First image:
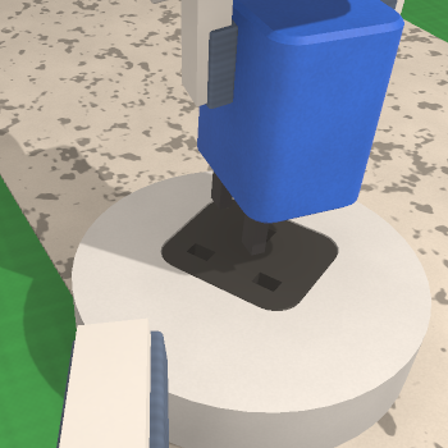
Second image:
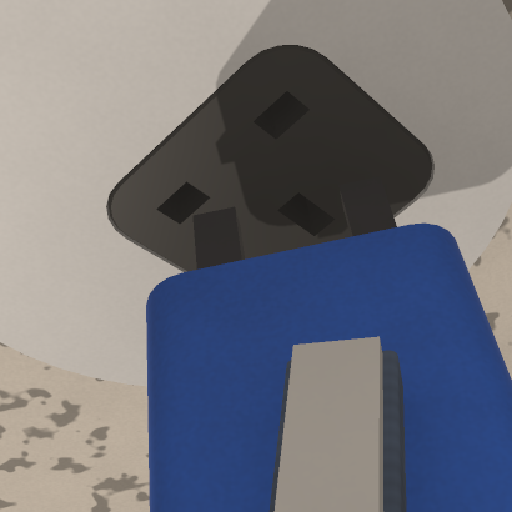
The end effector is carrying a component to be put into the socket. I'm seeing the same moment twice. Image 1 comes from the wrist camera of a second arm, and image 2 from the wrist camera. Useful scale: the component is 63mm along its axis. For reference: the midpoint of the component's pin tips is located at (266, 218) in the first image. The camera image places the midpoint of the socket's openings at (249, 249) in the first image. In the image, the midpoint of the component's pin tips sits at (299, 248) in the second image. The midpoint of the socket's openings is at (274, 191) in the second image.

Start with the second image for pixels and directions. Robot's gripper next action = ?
Twist the component 34.8° counterclockwise, as seen from its back end. Shift the component 2 mm left and 5 mm to the near side. Then push it straight in.
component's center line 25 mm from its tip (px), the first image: (277, 142)
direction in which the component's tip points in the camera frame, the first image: [0.00, 0.71, 0.71]
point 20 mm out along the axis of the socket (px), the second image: (290, 278)
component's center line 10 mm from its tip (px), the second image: (308, 293)
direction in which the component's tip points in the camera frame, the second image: [-0.19, -0.67, 0.71]
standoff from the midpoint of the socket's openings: 9 mm
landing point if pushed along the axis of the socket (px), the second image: (291, 213)
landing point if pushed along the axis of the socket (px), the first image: (262, 241)
